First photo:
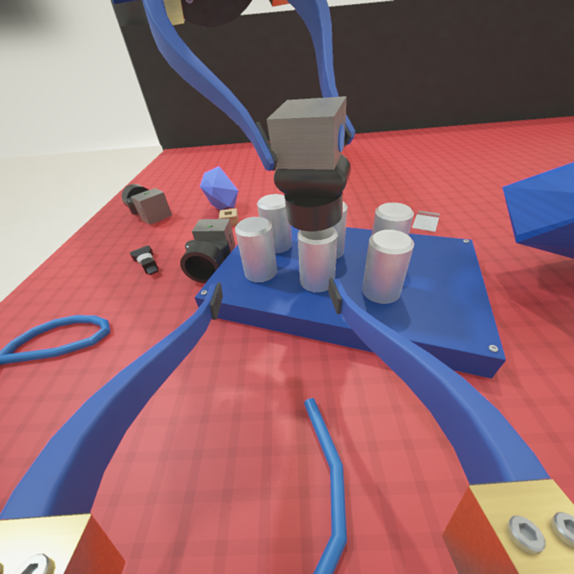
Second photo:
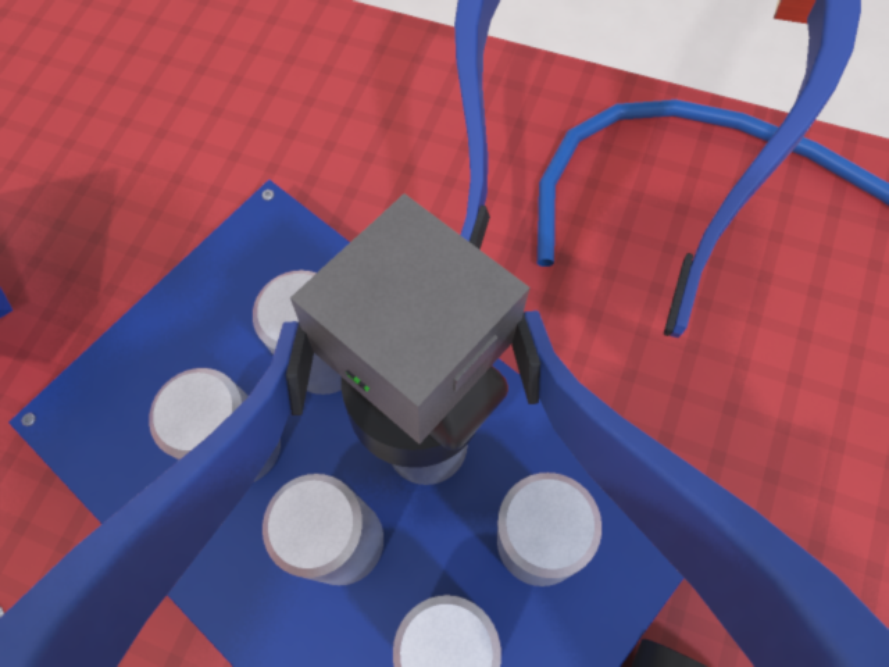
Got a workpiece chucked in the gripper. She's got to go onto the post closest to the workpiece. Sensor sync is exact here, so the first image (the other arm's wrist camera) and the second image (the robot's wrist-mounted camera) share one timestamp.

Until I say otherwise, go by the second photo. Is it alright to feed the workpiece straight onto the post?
Not yet. Tilt the workpiece's back end 5° to the left, pivoting on its leading end. Move the workpiece 1.0 mm to the left and 1.6 mm further from the camera. Then push it straight on.
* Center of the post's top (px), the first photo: x=317, y=231
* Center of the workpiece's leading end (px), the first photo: x=314, y=215
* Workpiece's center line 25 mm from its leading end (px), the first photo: x=312, y=176
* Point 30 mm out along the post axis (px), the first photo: x=317, y=184
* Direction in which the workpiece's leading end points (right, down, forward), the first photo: [0.12, 0.69, 0.72]
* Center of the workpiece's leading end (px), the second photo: x=415, y=401
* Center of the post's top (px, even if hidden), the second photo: x=414, y=408
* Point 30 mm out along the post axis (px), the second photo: x=400, y=372
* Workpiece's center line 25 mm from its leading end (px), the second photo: x=413, y=363
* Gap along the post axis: 10.6 mm
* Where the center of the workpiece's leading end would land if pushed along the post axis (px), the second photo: x=419, y=412
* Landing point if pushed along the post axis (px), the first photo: x=314, y=230
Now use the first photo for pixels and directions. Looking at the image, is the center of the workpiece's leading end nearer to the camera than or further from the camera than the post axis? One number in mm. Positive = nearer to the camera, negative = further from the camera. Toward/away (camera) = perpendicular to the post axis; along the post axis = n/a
-0.4
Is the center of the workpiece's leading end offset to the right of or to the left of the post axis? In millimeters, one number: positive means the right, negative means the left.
-1.8
